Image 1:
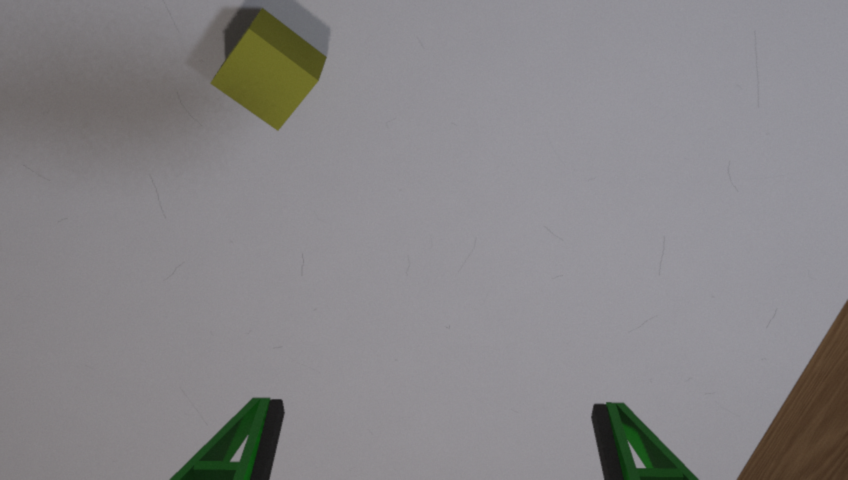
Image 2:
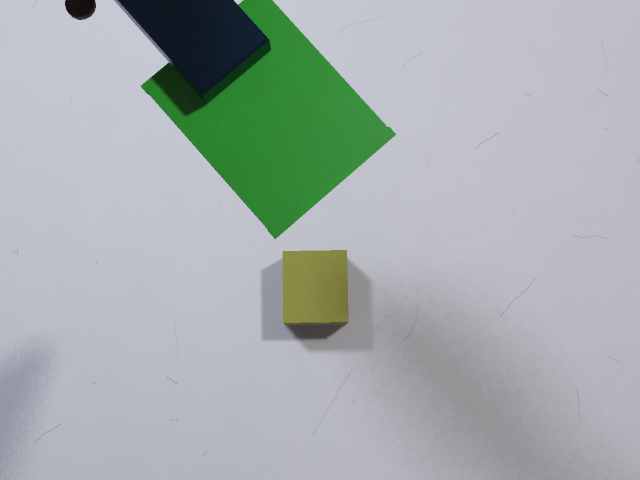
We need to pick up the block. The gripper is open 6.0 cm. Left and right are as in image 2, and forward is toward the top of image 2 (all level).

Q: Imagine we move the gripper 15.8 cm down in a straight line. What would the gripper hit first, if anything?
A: Nothing
